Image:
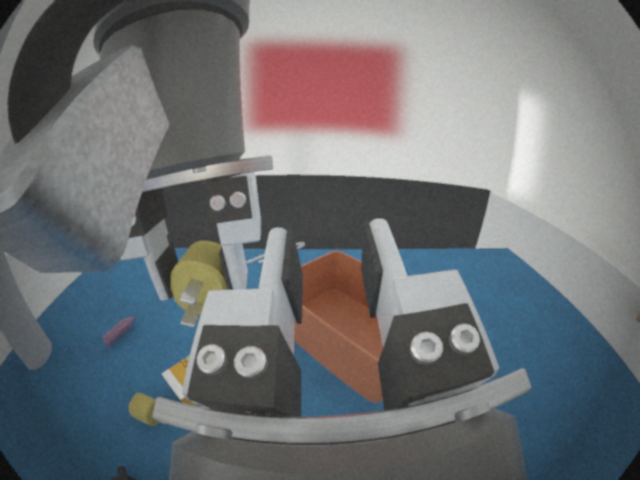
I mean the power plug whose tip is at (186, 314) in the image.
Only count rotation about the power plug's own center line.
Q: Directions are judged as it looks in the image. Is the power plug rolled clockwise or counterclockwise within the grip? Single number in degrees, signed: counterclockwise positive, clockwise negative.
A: -19.7
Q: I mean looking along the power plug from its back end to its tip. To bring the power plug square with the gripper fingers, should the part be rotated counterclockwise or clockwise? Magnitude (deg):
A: clockwise, 19.7°
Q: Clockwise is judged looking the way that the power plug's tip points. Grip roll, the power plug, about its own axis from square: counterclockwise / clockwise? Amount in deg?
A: counterclockwise, 19.7°
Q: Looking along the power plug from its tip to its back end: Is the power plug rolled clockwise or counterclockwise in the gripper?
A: clockwise
